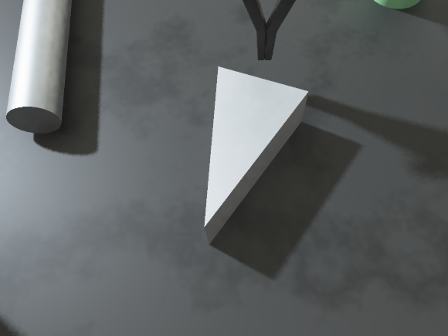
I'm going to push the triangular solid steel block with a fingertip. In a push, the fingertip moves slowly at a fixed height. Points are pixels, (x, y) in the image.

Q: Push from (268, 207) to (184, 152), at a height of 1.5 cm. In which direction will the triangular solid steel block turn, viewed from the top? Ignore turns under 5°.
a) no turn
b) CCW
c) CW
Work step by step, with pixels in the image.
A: In the image, it goes mostly left.
The center of mass is at (245, 137).
The push's line passes below the center of mass.
Pushing left, below the center of mass, turns it clockwise.
Answer: c
